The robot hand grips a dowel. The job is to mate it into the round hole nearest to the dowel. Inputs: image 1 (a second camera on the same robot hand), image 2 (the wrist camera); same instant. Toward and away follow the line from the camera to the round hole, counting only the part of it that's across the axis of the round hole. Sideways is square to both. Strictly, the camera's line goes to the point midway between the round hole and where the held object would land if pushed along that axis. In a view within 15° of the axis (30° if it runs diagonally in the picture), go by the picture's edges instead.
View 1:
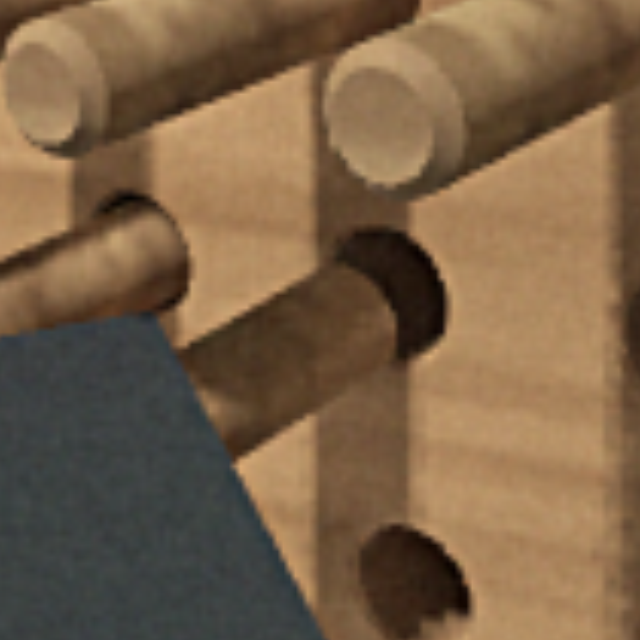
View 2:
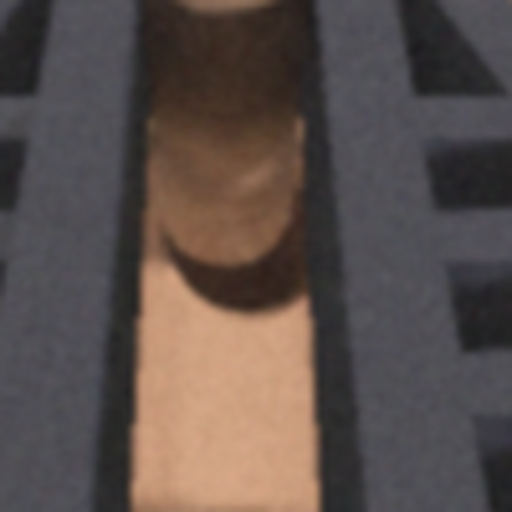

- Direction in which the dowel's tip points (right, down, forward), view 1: [0.72, -0.32, 0.62]
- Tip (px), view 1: x=359, y=312

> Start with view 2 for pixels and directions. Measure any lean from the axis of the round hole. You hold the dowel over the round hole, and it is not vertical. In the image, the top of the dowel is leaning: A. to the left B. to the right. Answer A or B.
A

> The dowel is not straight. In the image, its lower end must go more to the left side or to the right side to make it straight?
left

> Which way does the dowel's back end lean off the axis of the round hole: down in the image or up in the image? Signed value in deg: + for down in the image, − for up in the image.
-4.6

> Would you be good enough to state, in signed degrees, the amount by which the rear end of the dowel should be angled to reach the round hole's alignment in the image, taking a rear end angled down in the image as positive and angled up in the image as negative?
+4.6°
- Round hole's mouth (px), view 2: x=244, y=237

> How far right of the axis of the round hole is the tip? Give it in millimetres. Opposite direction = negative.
-1.0

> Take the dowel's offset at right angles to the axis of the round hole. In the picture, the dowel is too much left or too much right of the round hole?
Too much left
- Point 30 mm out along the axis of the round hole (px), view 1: x=15, y=507
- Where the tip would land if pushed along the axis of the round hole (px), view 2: x=224, y=208
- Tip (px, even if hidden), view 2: x=225, y=206
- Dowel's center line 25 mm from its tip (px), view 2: x=225, y=37
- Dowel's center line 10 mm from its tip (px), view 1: x=242, y=383
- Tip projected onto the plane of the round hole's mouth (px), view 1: x=363, y=310

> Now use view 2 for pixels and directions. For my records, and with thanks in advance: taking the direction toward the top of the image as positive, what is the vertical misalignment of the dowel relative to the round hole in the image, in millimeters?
+1.5 mm
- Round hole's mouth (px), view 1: x=384, y=296

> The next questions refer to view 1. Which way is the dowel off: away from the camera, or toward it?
away

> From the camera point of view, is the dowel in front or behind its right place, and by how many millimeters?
Behind, 1.8 mm
